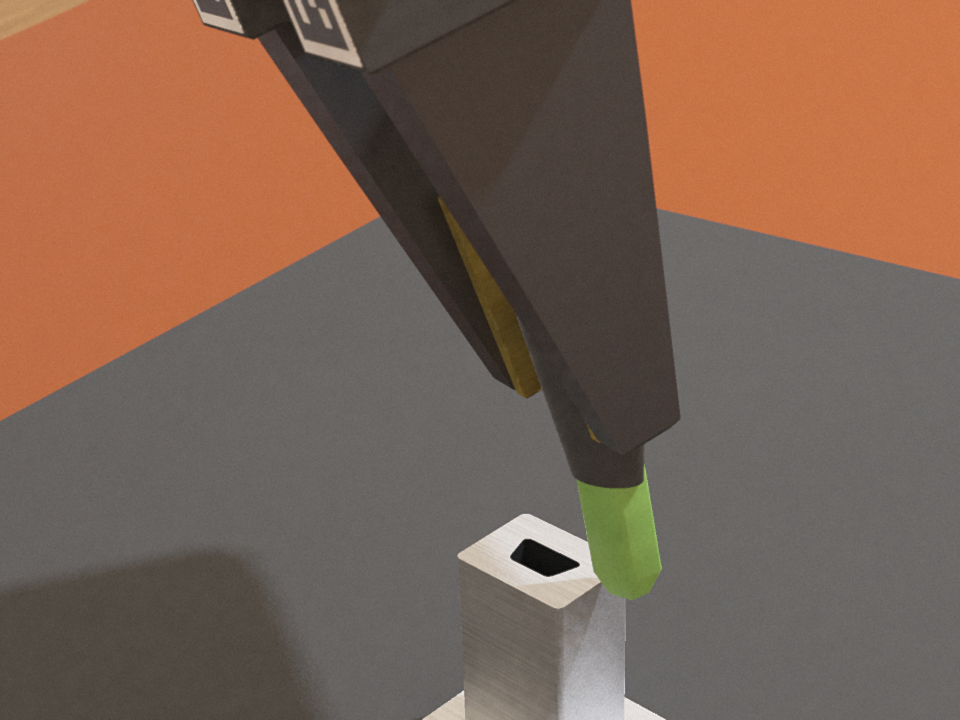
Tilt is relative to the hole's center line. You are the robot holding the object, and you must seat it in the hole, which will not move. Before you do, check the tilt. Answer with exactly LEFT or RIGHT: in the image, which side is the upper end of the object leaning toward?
LEFT
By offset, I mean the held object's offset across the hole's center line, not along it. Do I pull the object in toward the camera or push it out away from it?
Push it out away from the camera, 8.1 mm.
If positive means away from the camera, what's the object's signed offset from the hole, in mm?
-8.1 mm
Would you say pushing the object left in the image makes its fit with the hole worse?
No
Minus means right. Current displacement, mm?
-11.1 mm
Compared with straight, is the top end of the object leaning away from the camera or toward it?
Away
